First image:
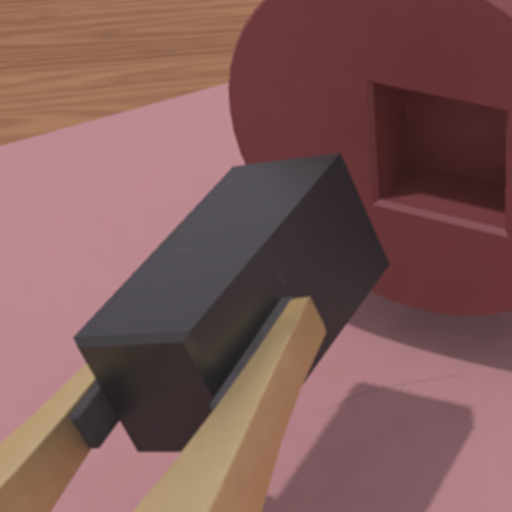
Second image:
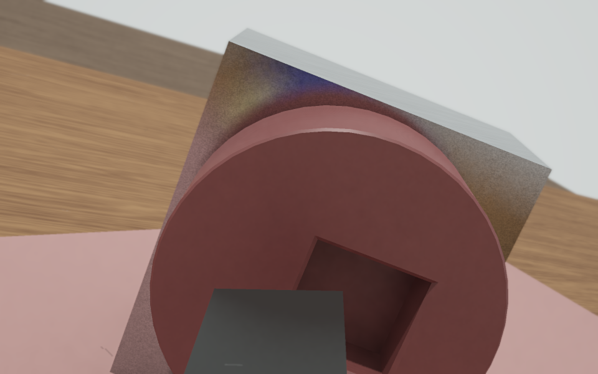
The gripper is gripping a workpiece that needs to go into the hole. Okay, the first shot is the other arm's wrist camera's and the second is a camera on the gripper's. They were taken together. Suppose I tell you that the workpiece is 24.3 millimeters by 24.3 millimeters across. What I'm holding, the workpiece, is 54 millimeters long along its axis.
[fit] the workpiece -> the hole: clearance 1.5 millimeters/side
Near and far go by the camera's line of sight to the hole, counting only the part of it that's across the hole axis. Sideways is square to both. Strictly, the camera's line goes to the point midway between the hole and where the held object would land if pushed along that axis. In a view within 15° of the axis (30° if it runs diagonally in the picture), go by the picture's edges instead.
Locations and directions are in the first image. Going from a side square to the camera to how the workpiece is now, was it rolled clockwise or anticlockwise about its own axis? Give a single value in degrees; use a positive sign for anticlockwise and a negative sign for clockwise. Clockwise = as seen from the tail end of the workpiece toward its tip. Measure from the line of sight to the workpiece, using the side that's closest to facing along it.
-35
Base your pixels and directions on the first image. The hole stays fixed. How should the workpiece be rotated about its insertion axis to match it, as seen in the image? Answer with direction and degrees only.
clockwise 21 degrees
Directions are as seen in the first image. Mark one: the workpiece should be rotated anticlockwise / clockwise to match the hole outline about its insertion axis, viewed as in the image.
clockwise
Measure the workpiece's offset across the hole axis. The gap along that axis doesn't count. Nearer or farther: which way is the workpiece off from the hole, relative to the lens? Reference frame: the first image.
Farther
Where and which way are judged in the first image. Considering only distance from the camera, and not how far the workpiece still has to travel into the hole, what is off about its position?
It is too far from the camera
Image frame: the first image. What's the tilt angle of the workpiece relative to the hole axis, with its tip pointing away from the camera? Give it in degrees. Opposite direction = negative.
0
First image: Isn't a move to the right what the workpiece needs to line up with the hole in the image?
Yes
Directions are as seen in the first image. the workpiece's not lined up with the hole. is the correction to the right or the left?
to the right
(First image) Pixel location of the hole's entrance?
(437, 159)
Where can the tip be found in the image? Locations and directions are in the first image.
(314, 211)
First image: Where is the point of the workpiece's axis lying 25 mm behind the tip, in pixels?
(249, 290)
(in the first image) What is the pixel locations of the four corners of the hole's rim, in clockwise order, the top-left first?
(370, 85), (504, 114), (503, 231), (376, 201)
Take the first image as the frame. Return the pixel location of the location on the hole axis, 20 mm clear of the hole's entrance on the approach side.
(395, 216)
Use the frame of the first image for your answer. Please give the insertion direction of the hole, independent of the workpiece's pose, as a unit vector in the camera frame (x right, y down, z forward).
[0.37, -0.56, 0.74]
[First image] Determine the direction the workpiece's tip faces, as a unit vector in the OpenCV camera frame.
[0.37, -0.56, 0.74]
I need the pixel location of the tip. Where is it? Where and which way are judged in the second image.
(278, 344)
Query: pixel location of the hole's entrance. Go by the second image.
(351, 315)
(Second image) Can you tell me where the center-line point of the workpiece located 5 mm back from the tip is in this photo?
(277, 357)
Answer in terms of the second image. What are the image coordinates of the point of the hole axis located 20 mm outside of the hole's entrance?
(354, 359)
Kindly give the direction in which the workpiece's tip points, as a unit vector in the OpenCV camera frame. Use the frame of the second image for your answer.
[0.03, -0.27, 0.96]
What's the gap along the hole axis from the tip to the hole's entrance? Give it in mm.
22 mm
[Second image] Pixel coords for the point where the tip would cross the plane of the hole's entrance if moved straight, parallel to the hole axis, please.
(284, 297)
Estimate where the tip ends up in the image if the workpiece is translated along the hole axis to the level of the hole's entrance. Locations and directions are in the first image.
(365, 149)
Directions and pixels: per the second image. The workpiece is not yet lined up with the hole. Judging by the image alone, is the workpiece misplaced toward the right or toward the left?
Toward the left
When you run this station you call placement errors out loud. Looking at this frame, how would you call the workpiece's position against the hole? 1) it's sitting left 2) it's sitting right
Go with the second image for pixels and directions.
1
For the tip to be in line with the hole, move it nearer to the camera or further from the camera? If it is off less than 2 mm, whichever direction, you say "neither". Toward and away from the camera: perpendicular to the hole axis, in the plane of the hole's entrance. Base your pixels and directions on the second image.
further
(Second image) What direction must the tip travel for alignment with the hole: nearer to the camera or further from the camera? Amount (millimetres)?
further, 4 mm
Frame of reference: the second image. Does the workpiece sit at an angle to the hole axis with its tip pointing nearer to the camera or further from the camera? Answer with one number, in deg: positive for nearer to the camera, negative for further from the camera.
0
